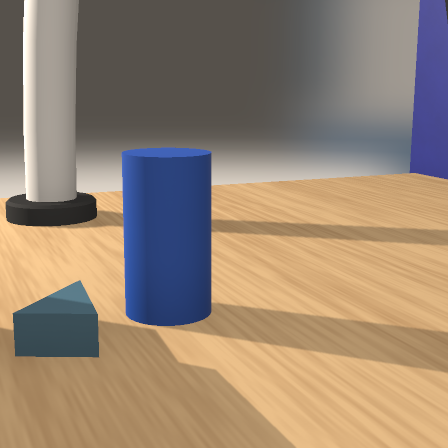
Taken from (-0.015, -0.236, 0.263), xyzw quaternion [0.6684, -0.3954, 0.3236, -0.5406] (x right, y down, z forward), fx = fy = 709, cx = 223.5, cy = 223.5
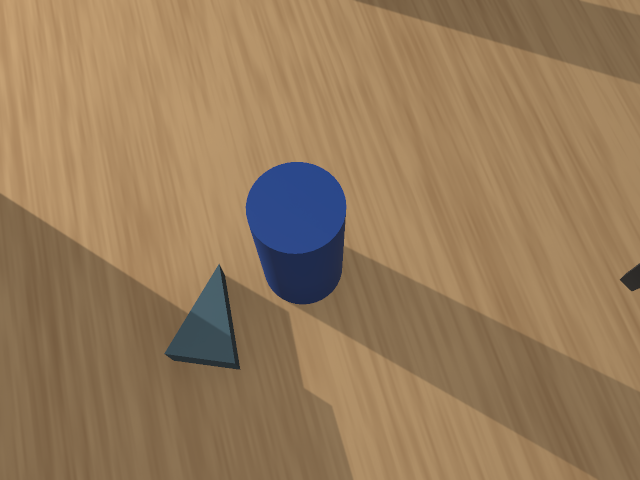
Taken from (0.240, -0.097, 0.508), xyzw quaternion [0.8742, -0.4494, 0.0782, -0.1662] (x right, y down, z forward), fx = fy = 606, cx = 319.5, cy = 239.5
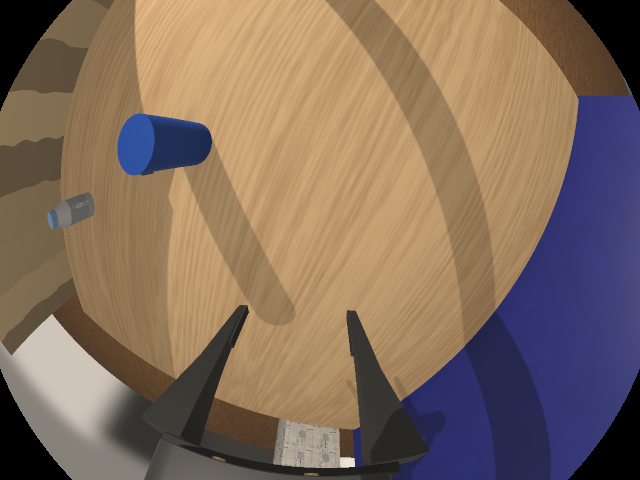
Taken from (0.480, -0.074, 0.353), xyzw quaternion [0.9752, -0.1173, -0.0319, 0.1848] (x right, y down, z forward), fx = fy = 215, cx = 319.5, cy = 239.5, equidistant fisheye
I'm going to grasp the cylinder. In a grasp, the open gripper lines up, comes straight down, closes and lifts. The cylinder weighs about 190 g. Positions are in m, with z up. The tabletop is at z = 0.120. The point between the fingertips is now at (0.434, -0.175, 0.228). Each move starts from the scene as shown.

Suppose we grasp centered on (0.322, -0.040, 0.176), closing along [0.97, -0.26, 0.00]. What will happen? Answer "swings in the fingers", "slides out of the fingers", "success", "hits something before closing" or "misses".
misses

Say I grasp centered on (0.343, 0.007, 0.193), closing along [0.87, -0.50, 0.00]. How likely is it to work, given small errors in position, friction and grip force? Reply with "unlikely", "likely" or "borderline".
borderline

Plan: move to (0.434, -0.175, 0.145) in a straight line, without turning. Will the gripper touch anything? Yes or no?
No

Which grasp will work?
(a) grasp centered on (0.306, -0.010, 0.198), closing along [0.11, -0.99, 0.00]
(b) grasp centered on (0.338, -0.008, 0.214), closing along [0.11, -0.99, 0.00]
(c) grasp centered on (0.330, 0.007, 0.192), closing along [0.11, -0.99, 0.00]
(b)

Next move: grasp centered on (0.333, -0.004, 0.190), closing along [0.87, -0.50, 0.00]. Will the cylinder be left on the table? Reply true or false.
false

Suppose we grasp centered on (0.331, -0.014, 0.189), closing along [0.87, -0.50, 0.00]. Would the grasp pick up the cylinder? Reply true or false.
true
